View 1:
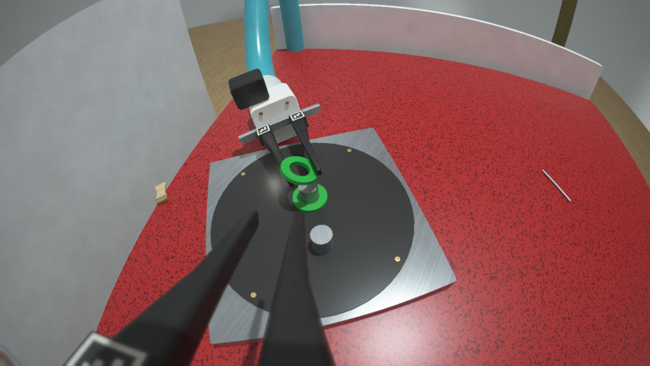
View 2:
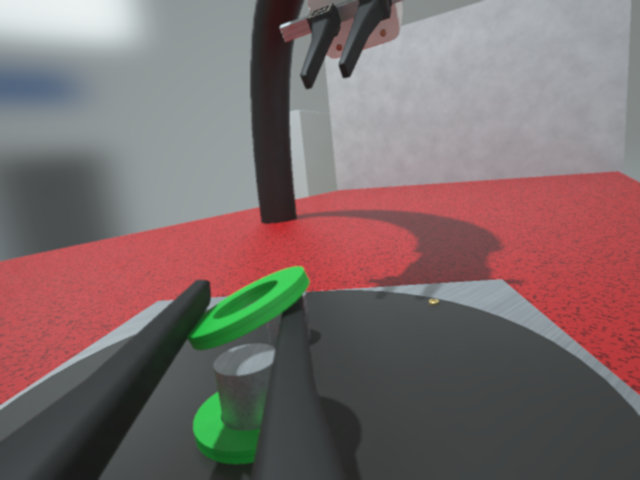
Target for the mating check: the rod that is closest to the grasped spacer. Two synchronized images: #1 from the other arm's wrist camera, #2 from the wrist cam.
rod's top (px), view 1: (308, 185)
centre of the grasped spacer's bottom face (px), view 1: (298, 171)
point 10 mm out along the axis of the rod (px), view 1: (306, 179)
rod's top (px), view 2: (246, 358)
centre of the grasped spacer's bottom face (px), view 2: (252, 310)
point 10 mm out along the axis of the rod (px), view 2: (241, 328)
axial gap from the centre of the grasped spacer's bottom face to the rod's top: 17 mm
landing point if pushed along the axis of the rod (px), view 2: (260, 366)
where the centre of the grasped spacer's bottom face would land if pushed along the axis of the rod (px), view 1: (301, 183)
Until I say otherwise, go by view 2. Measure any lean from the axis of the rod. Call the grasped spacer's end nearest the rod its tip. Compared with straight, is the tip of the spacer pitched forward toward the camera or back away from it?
The tip is pitched forward toward the camera.
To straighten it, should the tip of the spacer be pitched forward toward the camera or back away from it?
The tip should be pitched back away from the camera.
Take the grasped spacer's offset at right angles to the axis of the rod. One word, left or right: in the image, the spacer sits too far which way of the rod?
right
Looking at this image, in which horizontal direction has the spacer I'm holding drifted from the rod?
To the right.
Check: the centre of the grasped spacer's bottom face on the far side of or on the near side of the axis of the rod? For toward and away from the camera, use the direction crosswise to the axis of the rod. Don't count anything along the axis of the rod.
near side
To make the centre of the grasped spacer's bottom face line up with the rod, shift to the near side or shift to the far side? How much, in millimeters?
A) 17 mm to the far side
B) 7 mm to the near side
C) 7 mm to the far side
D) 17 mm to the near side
C
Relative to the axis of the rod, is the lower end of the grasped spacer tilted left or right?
right
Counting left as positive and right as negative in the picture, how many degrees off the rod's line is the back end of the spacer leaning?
20°
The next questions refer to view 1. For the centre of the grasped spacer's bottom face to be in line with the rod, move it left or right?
right
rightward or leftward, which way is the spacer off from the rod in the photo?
leftward
